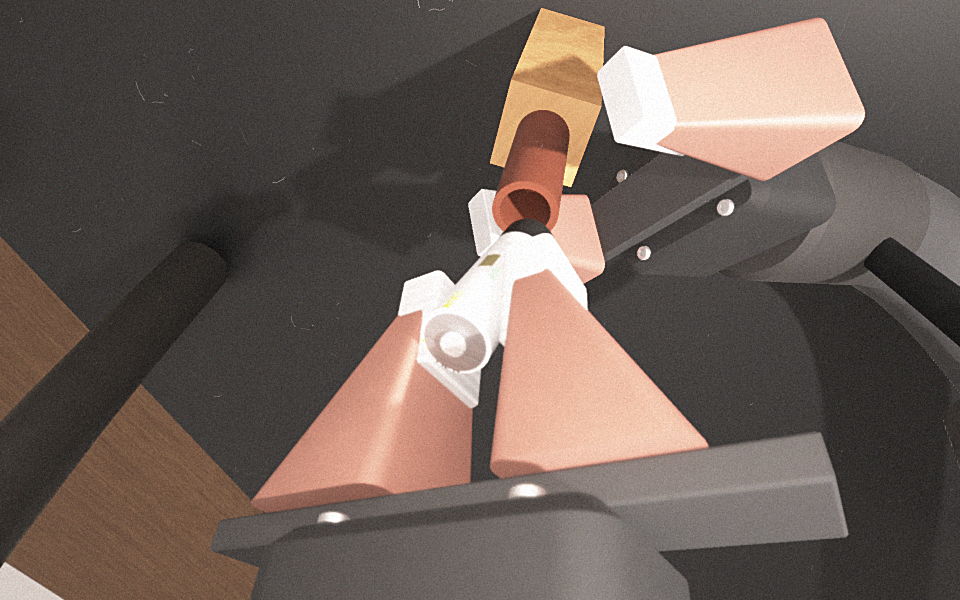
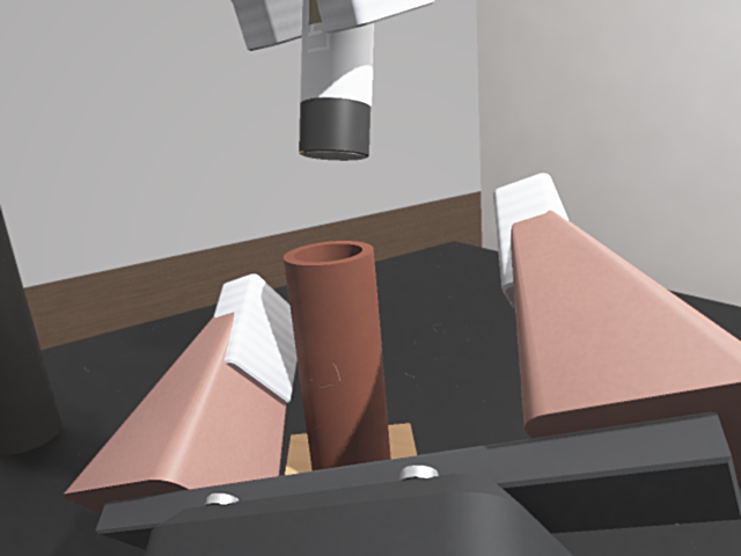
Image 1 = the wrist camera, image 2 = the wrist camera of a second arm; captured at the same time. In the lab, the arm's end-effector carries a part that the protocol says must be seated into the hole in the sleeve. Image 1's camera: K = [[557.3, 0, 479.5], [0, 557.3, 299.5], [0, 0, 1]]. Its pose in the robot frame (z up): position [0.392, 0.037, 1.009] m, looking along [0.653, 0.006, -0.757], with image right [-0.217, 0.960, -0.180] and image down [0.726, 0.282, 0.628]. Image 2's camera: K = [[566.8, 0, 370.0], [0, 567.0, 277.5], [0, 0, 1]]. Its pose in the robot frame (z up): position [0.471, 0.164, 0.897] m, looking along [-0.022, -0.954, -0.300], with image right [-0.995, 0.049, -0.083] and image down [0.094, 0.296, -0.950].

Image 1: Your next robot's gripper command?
Swing the part's back end 12° to the right and 9° further from the camera, pivoting on its leading end. Shift the part 3 mm to the left and 3 mm further from the camera. Then push it straight in.
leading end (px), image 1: [529, 244]
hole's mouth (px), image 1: [525, 211]
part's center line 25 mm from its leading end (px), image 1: [497, 285]
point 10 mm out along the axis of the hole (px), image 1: [520, 229]
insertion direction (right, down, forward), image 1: [0.18, -0.63, 0.76]
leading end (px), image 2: [333, 156]
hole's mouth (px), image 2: [328, 252]
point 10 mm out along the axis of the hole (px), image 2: [323, 207]
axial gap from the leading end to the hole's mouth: 21 mm
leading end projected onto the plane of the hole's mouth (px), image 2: [343, 254]
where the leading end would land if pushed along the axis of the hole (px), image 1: [537, 204]
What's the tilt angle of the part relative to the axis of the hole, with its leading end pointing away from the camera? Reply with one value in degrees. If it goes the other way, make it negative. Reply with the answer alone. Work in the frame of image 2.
-12
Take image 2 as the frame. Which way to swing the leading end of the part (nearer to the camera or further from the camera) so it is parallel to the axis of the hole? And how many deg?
12° further
